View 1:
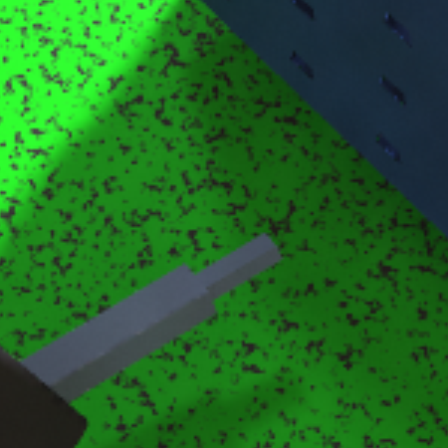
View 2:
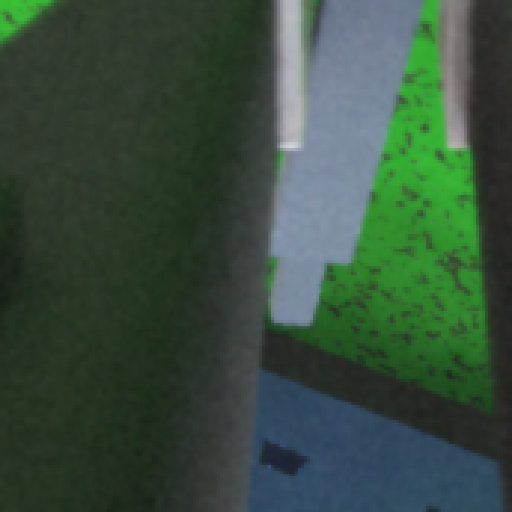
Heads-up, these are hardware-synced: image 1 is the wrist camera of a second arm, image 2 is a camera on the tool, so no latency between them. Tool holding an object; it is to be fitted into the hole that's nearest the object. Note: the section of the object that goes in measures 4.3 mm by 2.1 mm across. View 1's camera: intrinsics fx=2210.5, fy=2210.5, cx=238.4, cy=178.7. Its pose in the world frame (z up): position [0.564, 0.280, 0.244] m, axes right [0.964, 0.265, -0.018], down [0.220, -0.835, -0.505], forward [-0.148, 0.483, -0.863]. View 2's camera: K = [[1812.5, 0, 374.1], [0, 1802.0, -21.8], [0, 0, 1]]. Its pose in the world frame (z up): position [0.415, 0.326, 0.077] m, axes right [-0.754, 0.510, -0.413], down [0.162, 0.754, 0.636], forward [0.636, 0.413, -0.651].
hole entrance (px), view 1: (388, 147)
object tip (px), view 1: (272, 244)
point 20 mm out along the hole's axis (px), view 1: (272, 235)
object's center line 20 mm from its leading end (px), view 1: (140, 324)
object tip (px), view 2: (291, 314)
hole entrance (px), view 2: (281, 458)
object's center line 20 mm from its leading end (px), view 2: (327, 171)
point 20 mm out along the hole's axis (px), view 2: (273, 338)
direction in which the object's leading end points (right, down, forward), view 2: [-0.18, 0.71, 0.68]
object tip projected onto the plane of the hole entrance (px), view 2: (298, 433)
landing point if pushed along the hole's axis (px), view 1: (386, 158)

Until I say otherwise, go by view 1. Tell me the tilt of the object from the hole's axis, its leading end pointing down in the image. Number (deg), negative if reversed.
6.4

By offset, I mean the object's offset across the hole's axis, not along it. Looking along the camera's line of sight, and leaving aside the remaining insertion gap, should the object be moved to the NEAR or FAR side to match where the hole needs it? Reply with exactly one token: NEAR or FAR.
NEAR

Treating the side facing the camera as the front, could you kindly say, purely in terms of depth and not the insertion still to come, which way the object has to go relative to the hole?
Toward the front

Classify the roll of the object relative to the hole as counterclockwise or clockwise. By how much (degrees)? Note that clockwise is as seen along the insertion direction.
24.4° counterclockwise

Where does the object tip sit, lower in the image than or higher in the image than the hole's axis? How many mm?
0.9 mm lower

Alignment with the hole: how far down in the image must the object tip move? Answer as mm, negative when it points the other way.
-0.9

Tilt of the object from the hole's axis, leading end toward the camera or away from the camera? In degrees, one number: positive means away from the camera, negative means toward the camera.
-8.0
